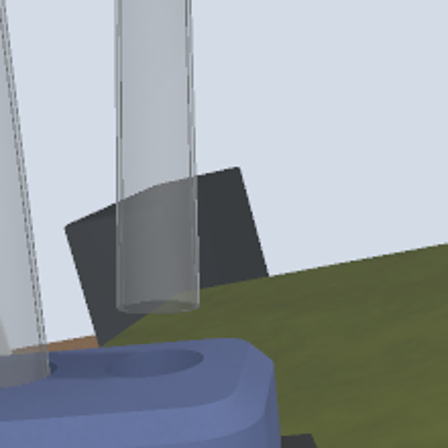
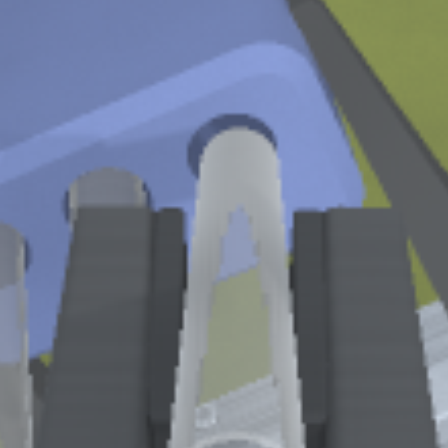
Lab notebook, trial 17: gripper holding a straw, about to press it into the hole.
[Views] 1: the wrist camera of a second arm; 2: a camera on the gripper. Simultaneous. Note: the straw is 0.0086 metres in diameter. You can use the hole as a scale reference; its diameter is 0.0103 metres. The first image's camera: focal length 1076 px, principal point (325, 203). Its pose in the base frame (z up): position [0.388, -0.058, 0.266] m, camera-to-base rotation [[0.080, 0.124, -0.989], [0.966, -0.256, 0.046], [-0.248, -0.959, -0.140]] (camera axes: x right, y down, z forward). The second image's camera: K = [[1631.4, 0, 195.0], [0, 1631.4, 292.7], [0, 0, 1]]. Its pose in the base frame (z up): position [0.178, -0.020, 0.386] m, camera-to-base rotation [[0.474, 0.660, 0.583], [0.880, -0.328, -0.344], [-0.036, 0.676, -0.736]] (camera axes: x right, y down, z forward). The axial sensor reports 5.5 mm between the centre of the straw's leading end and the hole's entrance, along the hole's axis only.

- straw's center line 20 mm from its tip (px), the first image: (155, 127)
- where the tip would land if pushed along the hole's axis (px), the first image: (164, 358)
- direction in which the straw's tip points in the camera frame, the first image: [0.06, 0.97, -0.25]
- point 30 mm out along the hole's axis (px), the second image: (270, 317)
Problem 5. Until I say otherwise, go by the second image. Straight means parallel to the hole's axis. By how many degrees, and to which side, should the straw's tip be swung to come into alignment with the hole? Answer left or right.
3 degrees, left
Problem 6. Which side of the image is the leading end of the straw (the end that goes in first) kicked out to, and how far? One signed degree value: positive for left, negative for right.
-3°
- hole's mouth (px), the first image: (154, 362)
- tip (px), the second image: (239, 166)
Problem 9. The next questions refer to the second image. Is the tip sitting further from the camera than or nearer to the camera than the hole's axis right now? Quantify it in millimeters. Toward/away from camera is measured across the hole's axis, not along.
2 mm nearer
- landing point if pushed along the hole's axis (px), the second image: (233, 139)
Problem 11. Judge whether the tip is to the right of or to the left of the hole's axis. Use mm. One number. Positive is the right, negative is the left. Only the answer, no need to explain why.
0
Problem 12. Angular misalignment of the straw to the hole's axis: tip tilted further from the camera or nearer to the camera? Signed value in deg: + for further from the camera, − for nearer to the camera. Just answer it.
22
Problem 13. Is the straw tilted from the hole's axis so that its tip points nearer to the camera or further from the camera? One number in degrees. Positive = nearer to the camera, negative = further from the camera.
-22
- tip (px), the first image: (158, 307)
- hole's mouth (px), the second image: (232, 152)
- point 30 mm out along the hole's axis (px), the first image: (123, 75)
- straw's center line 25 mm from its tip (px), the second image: (238, 226)
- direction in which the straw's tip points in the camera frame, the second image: [0.03, -0.30, 0.95]
